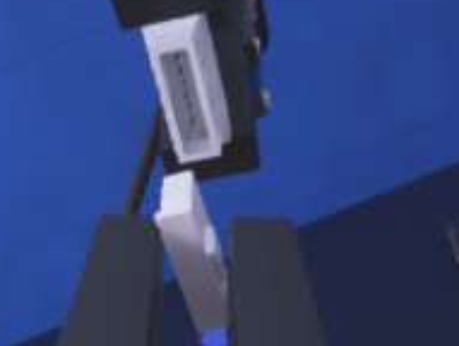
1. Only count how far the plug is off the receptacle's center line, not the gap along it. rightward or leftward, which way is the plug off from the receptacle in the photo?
rightward

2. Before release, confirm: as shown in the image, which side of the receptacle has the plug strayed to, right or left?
Right

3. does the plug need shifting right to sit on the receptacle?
no

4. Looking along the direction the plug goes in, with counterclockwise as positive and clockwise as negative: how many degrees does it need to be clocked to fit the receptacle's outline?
-4°

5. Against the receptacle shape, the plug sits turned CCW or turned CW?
CCW

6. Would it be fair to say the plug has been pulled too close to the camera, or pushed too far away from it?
pushed

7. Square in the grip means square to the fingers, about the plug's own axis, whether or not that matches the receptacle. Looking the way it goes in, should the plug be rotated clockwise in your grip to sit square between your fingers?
Yes

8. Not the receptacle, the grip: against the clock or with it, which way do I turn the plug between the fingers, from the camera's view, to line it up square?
with

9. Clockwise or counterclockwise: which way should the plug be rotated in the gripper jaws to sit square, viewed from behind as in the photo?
Clockwise
